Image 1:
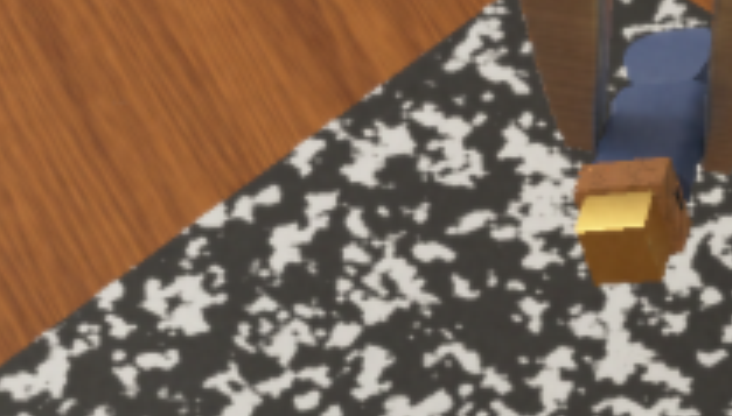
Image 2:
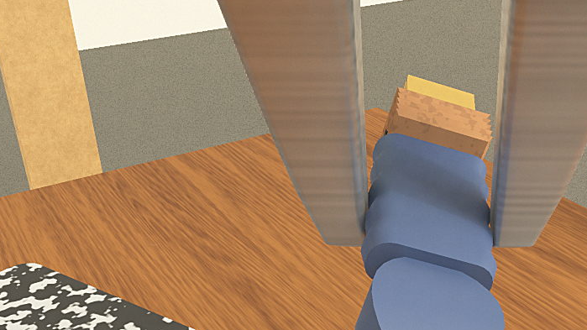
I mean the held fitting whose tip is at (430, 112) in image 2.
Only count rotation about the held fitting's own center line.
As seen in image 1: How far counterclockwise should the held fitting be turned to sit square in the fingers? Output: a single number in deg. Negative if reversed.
-18
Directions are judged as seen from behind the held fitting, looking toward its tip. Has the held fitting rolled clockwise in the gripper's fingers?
yes
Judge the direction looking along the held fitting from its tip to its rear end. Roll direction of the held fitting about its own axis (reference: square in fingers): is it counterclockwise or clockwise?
counterclockwise
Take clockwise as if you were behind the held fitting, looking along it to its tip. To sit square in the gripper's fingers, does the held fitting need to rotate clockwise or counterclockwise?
counterclockwise
